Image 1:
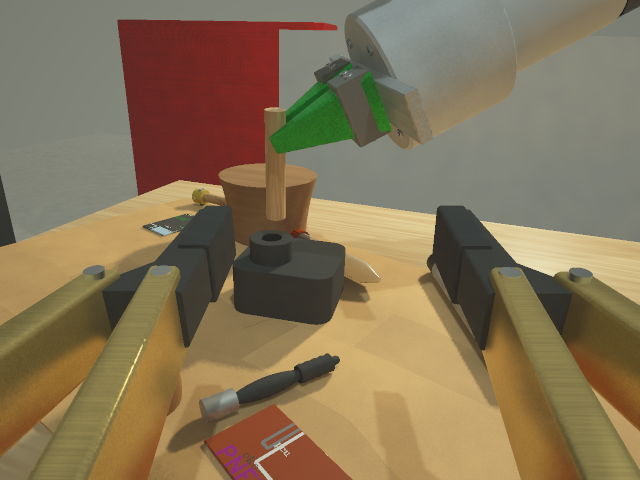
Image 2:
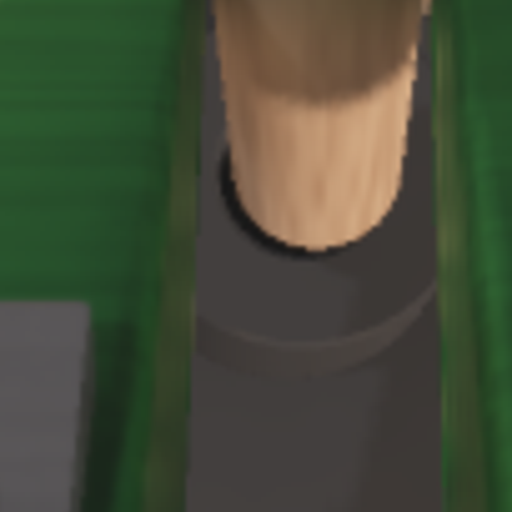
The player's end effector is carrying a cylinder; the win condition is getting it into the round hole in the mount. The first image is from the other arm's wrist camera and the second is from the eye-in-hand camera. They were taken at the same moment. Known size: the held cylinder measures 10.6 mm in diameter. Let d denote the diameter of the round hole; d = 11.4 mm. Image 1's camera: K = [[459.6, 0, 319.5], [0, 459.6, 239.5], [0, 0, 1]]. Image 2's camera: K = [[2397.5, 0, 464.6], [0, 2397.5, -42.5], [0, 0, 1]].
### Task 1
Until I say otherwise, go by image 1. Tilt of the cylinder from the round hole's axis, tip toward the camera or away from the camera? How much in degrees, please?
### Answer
away, 5°

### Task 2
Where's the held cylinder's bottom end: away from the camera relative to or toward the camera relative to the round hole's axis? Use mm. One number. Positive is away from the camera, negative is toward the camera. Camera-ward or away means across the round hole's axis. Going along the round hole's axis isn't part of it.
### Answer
0.2
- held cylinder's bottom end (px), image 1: (275, 216)
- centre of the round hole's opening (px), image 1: (271, 237)
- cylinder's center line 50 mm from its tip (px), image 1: (275, 126)
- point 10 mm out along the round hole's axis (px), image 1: (271, 220)
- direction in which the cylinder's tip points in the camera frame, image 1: [-0.04, 0.89, 0.46]
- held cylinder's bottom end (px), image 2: (317, 165)
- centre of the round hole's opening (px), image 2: (302, 171)
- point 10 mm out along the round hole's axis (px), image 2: (316, 133)
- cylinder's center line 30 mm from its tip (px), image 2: (318, 13)
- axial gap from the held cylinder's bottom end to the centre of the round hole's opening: 12.1 mm
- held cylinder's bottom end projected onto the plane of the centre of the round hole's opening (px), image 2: (300, 210)
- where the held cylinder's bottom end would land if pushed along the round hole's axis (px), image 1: (275, 237)

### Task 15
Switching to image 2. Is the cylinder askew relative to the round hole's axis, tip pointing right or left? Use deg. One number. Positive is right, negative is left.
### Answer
5
